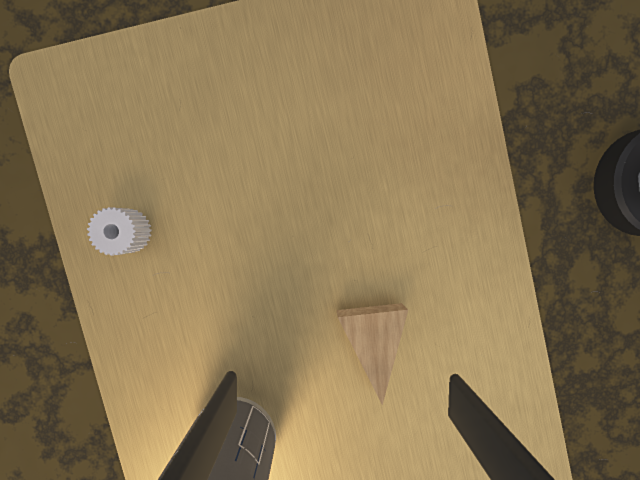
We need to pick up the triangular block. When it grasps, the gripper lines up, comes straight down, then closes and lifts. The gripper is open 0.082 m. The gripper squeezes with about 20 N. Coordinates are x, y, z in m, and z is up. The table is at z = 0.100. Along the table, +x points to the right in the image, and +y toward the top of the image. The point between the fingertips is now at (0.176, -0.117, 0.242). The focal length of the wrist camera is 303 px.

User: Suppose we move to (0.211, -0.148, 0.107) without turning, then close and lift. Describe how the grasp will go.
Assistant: It's held firmly, and lifts cleanly.
